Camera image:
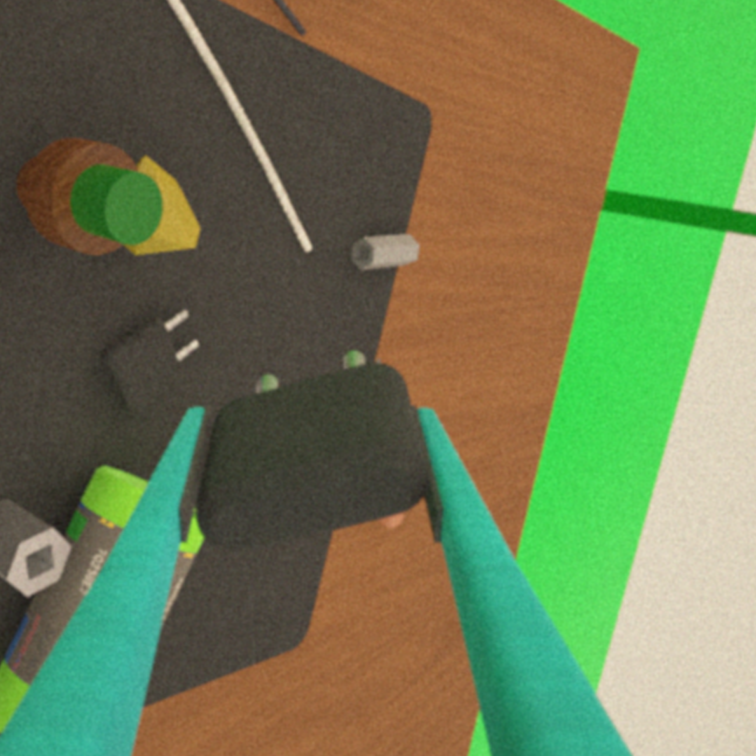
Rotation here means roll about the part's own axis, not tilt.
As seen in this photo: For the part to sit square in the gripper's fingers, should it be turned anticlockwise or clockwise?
Clockwise
